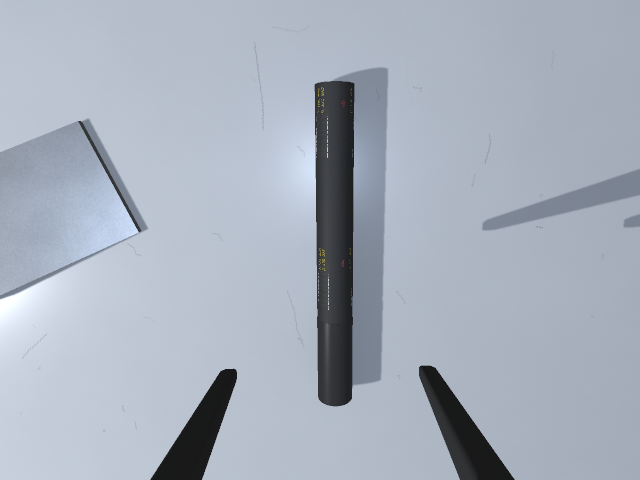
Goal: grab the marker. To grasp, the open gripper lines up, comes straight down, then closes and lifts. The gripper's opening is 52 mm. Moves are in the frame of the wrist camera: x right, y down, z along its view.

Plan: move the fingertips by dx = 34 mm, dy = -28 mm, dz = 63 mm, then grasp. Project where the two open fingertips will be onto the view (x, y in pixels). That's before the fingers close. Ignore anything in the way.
[343, 262] and [462, 260]

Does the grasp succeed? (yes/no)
no

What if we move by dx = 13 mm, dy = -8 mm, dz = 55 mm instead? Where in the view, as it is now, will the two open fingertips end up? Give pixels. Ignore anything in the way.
[295, 312] and [419, 309]

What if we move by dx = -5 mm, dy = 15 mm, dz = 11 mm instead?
[228, 412] and [395, 410]

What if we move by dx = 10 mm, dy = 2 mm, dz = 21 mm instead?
[280, 359] and [434, 357]

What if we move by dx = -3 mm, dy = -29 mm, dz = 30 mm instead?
[245, 266] and [390, 263]

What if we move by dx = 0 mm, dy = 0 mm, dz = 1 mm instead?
[237, 373] and [417, 370]

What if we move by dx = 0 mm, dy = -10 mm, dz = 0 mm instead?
[236, 339] and [418, 336]

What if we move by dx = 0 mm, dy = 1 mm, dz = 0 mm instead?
[236, 378] and [418, 375]
